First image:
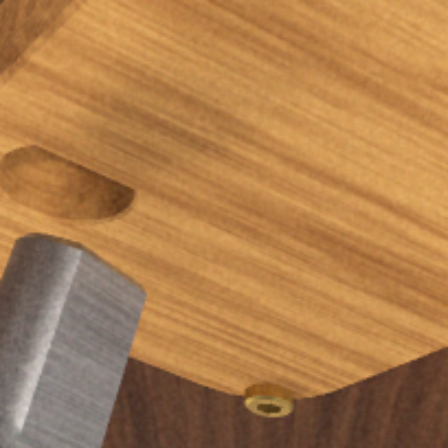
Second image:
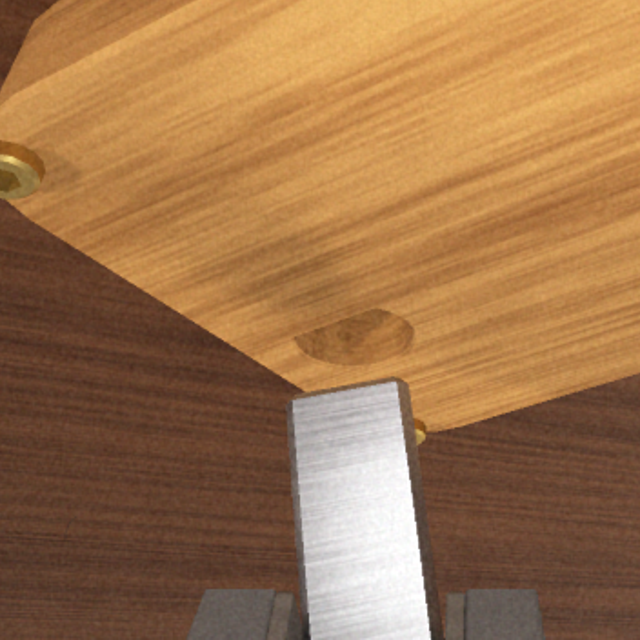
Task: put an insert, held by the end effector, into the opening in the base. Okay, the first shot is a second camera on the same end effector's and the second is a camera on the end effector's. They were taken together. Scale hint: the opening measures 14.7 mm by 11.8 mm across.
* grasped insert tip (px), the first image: (85, 259)
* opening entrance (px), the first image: (64, 186)
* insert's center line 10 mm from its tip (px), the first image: (49, 367)
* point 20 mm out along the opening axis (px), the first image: (27, 384)
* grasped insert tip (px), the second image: (347, 390)
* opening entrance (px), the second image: (354, 339)
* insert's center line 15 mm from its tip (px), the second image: (363, 535)
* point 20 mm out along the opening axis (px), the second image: (348, 506)
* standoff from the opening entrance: 8.7 mm
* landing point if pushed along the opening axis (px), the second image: (350, 322)
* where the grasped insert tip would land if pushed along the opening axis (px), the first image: (98, 179)
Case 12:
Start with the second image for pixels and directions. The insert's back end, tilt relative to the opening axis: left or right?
right
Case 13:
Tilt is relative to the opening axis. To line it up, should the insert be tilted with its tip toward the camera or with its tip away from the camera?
Tilt it 16.4° with its tip away from the camera.
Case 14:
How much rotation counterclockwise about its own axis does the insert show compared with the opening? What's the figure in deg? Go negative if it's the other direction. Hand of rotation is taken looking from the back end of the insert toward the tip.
-27.8
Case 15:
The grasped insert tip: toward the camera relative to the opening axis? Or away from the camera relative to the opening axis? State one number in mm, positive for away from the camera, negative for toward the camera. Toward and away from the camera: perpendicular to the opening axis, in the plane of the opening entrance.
-4.1
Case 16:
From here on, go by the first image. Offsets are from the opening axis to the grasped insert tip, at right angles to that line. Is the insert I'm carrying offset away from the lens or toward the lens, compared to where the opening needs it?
It's offset toward the lens.
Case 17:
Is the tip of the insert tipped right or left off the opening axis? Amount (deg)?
9.7° right
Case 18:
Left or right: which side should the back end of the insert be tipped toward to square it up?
Right
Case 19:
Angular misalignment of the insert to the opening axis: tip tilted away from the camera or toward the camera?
toward
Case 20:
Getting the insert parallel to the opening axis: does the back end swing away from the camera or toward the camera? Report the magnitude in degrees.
15.8° toward
